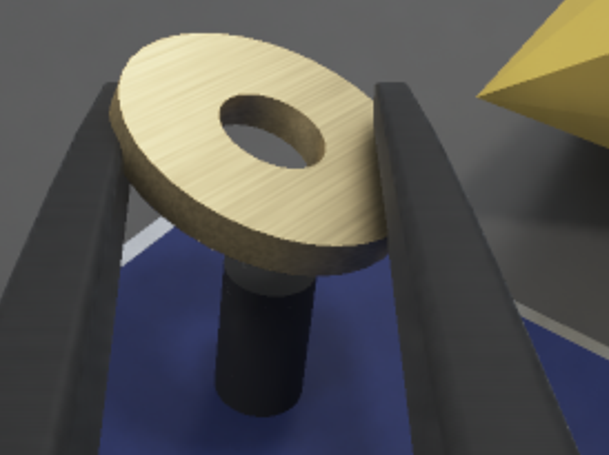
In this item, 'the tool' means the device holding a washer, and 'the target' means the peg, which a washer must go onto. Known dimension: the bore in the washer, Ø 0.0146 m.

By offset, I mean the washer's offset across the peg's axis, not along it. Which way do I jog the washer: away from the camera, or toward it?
toward
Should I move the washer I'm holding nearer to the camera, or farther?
I should move it nearer.
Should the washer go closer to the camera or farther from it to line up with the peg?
Closer
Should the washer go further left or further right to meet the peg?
right
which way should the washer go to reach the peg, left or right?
right
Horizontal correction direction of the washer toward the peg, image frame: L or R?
R
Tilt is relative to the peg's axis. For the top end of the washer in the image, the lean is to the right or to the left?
right
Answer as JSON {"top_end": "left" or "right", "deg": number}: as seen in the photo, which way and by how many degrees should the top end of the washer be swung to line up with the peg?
{"top_end": "left", "deg": 16.1}
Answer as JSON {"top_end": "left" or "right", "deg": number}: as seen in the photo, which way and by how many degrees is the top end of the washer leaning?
{"top_end": "right", "deg": 16.1}
